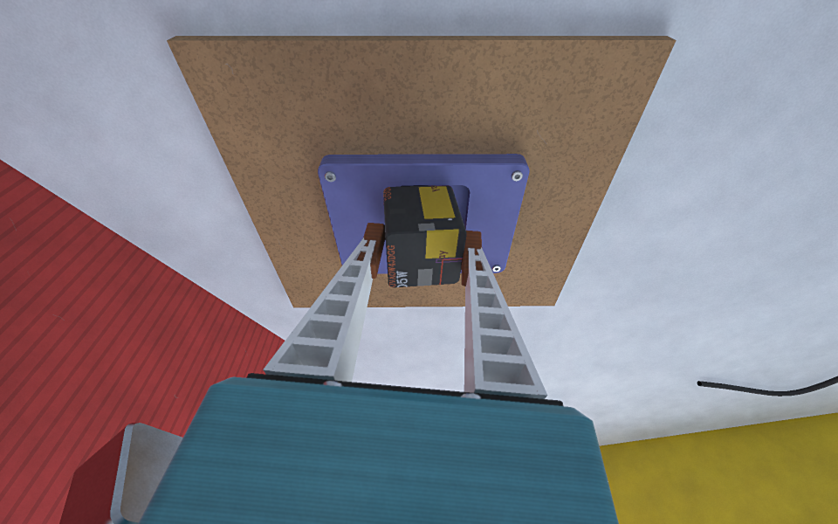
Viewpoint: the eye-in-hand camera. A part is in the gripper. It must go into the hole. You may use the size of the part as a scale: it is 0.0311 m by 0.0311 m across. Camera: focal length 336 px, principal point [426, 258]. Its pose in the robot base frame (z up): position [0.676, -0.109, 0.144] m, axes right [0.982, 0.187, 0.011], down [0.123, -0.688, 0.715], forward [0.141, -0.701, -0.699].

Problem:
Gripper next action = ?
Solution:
Tilt the part's back end 6° to the left, pivoting on its leading end. Twist it 2° anticlockwise, as seen from its back end. Move the part 7.0 mm to the right and 3.3 mm further from the camera. Then push it straight in.
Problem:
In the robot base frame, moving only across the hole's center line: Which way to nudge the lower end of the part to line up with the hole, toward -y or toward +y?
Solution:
-y
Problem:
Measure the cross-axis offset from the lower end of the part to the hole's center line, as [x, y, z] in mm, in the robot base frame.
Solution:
[7.5, -1.9, 0.0]
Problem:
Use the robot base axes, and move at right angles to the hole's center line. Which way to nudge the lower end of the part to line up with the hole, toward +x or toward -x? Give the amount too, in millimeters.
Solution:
+x, 7.5 mm
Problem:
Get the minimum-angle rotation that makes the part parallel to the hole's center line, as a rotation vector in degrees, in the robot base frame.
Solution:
[2, -6, 0]
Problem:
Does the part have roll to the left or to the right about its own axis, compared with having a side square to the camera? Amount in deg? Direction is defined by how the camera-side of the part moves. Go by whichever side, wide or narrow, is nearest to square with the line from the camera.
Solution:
Right, 9°
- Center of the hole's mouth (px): [432, 215]
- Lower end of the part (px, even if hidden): [417, 213]
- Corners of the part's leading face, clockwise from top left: [384, 187], [451, 185], [446, 236], [387, 239]
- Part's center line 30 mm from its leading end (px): [425, 258]
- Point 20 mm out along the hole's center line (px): [433, 243]
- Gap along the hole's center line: 3.0 mm
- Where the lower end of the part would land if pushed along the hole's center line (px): [417, 210]
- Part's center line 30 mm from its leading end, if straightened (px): [417, 259]
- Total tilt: 6°
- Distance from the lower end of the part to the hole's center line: 7.7 mm
